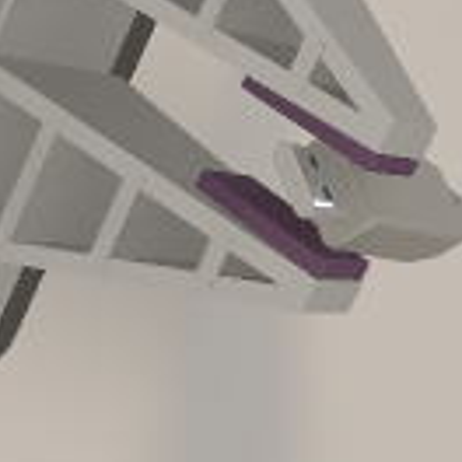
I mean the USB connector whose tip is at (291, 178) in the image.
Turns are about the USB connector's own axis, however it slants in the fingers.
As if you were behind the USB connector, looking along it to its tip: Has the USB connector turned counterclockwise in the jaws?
Yes

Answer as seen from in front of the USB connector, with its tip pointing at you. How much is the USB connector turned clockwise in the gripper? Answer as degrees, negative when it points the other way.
31.3

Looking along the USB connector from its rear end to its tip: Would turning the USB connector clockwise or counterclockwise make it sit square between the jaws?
Clockwise
